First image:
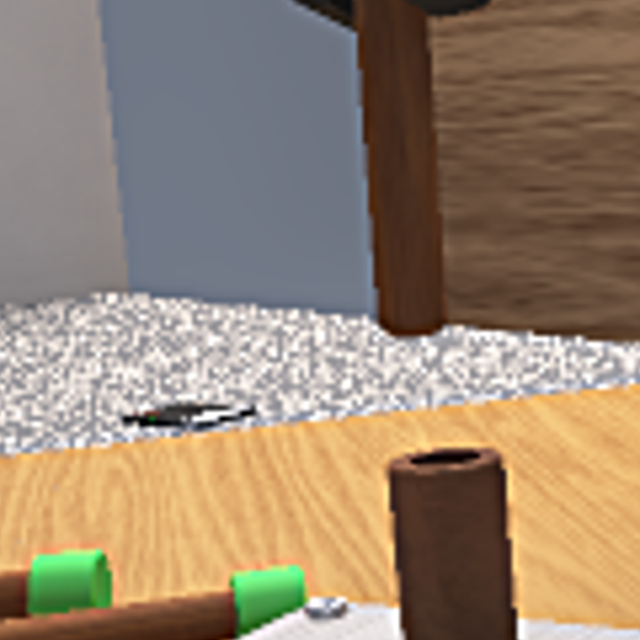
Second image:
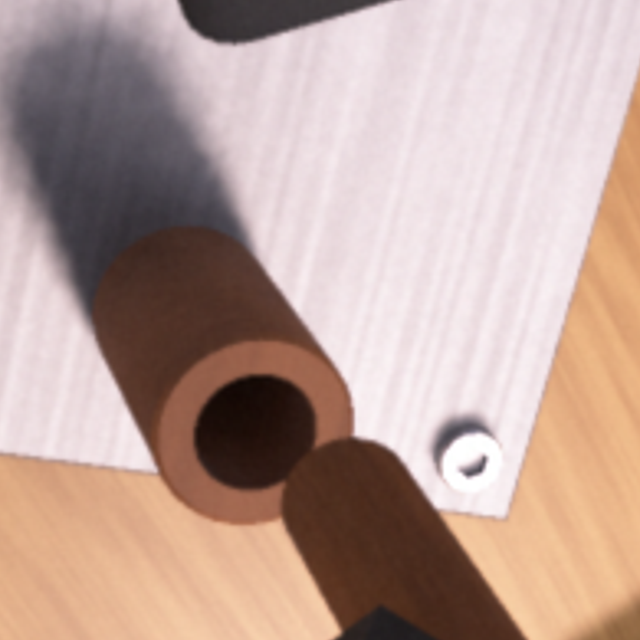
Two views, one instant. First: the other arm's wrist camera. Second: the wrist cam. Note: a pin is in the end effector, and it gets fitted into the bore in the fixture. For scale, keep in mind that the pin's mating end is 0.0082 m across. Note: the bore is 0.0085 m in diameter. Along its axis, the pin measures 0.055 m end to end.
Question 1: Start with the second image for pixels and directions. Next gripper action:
Shift the pin 2 mm left and 2 mm toward the bottom of the picture. Then push it straight in.
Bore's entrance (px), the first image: (445, 458)
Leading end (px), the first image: (413, 334)
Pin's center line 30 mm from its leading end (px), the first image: (395, 70)
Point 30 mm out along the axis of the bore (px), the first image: (424, 203)
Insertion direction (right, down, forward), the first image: [0.07, 0.99, 0.15]
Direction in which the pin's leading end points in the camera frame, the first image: [0.06, 0.98, 0.17]
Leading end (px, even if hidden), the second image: (342, 492)
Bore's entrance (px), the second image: (255, 433)
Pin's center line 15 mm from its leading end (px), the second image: (409, 600)
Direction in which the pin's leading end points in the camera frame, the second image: [-0.30, -0.41, 0.86]
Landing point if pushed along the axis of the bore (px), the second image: (282, 400)
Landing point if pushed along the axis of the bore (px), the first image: (424, 462)
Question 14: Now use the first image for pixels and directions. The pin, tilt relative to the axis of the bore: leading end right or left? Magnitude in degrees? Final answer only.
Left, 0.9°
